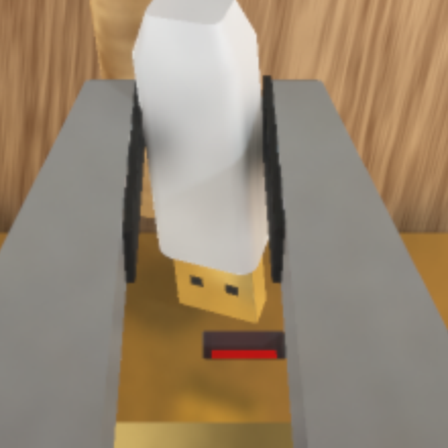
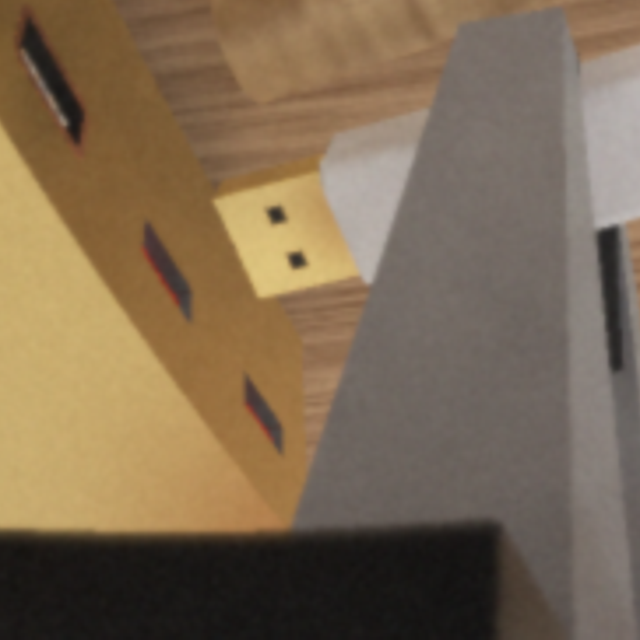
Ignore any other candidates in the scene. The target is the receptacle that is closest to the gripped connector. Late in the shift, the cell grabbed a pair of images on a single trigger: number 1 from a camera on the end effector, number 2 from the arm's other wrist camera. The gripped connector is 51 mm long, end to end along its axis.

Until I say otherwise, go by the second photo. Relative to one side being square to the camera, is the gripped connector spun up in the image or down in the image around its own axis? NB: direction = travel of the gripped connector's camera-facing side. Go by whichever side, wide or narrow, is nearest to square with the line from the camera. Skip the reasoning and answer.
down
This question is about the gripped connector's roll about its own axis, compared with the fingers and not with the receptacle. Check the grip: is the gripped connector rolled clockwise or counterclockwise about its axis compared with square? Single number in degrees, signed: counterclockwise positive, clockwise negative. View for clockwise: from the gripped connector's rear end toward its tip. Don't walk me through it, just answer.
-21
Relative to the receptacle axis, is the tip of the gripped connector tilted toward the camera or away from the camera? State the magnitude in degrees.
away, 6 deg
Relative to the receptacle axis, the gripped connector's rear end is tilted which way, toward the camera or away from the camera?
toward
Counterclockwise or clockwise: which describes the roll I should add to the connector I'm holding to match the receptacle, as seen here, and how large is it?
Counterclockwise, 21°.
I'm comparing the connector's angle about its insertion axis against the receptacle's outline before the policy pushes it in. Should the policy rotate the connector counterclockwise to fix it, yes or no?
Yes.
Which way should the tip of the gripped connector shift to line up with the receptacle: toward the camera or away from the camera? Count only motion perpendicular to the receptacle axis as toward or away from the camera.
away
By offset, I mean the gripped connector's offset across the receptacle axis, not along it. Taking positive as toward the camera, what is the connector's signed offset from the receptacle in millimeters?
+2.9 mm
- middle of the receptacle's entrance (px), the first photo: [244, 344]
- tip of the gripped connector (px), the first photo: [222, 301]
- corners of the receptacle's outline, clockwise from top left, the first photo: [202, 330], [284, 330], [287, 359], [202, 359]
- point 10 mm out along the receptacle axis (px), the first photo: [245, 293]
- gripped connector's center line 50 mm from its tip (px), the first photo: [191, 13]
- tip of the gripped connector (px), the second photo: [239, 239]
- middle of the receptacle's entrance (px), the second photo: [168, 272]
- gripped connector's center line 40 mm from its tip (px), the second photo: [625, 135]
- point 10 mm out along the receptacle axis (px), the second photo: [258, 253]
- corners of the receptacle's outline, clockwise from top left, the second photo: [145, 216], [192, 290], [191, 326], [142, 252]
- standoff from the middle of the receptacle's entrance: 9.3 mm
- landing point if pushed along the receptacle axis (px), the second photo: [155, 257]
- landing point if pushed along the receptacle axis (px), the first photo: [222, 349]
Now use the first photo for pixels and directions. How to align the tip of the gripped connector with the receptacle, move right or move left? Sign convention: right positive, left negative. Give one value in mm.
+3.3
